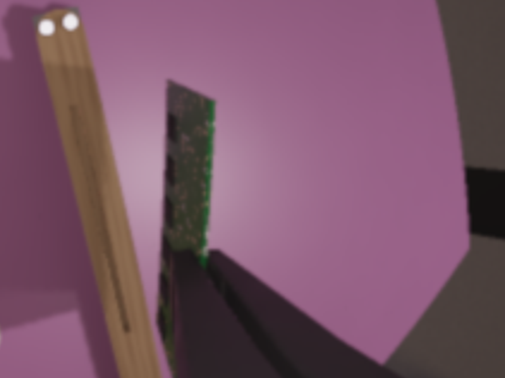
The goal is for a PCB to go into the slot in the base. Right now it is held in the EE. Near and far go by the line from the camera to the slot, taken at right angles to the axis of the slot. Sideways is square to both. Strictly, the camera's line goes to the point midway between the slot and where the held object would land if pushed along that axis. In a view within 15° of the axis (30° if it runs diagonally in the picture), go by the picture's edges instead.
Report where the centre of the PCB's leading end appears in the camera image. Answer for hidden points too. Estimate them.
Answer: (163, 208)
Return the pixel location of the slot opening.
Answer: (102, 226)
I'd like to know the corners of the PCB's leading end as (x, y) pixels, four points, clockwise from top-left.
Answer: (165, 86), (170, 86), (159, 316), (155, 316)
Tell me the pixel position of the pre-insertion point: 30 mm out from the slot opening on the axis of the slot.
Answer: (109, 256)
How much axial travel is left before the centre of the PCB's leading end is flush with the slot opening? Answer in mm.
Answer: Can't tell exactly at this size: probably 0 to 13 mm. A closer look would settle it.
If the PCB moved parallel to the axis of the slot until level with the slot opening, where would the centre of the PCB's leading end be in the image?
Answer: (159, 201)
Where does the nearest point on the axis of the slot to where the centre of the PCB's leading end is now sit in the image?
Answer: (104, 234)
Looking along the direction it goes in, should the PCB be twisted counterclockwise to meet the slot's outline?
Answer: Yes.
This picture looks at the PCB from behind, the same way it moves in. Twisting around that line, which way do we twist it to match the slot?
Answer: Counterclockwise.
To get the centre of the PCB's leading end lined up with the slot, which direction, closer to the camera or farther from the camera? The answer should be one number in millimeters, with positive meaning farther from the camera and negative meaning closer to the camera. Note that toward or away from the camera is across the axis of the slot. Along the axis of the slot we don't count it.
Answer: 0.5
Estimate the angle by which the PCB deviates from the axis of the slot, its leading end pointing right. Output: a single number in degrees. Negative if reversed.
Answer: 1
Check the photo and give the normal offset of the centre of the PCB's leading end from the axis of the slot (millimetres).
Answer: 23.5
